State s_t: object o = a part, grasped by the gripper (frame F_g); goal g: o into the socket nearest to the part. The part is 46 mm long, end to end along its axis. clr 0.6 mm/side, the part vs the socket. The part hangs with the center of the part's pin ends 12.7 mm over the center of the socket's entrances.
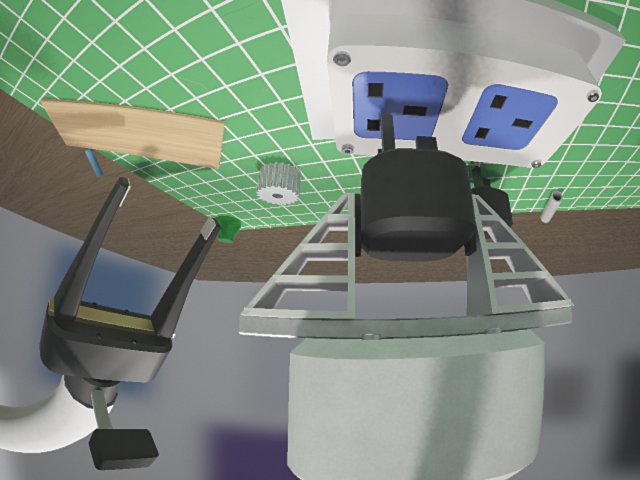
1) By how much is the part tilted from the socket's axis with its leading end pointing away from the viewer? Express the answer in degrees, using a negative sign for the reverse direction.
0

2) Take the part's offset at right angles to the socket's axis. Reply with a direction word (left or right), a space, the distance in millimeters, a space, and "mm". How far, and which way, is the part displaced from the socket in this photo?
right 3 mm

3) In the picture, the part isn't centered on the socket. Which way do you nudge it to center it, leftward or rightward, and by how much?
Leftward, 3 mm

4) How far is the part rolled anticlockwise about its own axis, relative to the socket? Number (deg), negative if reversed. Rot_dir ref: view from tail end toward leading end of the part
-1

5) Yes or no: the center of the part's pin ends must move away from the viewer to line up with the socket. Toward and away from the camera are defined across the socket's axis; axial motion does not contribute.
No

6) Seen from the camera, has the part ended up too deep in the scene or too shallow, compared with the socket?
Too deep
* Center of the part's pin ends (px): (407, 137)
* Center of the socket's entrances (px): (397, 109)
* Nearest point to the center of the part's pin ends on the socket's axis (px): (399, 133)
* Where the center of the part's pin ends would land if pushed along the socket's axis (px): (405, 114)
